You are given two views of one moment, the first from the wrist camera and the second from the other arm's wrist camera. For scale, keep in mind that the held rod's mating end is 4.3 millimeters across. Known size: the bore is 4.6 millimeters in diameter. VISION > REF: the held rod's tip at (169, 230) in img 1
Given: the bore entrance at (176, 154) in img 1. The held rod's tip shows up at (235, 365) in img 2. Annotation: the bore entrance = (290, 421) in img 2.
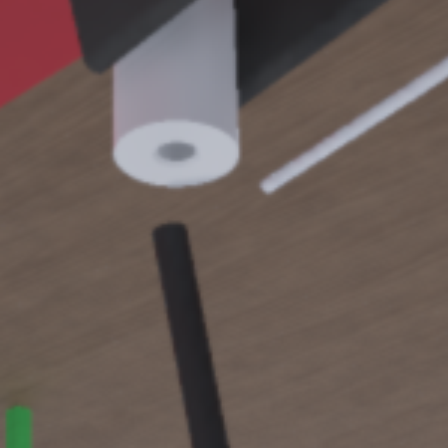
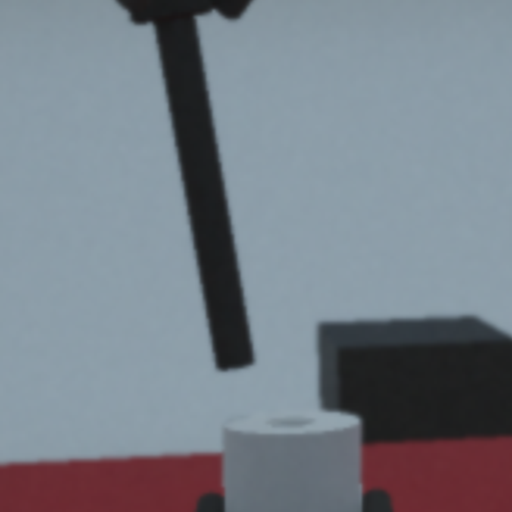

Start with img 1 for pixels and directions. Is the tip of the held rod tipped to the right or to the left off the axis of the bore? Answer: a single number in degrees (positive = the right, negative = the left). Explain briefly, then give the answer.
Tip at (169, 230)
20 mm back along its center line: (198, 385)
If it were straight, that would be at (172, 385)
The difference has a component of 26.0 px to the right
At about 8.55 px/mm, that's 26.0 / 8.55 = 3.0 mm
Its rear end leans asin(3.0 / 20) = 9° that way, so its tip points to the left
So: -9
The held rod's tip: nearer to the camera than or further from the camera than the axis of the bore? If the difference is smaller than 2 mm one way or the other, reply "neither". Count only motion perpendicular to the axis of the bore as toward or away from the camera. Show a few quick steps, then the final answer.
Img 1: tip at (169, 230), bore at (176, 154)
Img 2: tip at (235, 365), bore at (290, 421)
Let g be the gap along the axis, d the offset away from img 1's camera, and s the offset to the right in img 1
s ≈ -1.1 mm
In img 1 it looks 8.9 mm out along the axis: 0.86 g + 0.51 d = 8.9
In img 2 it looks -5.8 mm across the axis (right is positive): -0.75 d - 0.66 s = -5.8
Solving: g = 5.2 mm, d = 8.7 mm
So: further
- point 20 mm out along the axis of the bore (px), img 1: (180, 312)
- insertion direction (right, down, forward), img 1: [-0.04, -0.96, 0.28]
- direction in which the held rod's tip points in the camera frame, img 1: [-0.19, -0.96, 0.23]
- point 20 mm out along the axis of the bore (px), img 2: (285, 228)
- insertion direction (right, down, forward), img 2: [0.02, 0.98, 0.21]
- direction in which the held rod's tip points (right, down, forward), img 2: [0.15, 0.94, 0.29]
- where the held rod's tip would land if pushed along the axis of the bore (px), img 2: (237, 413)
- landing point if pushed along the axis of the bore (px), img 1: (168, 192)
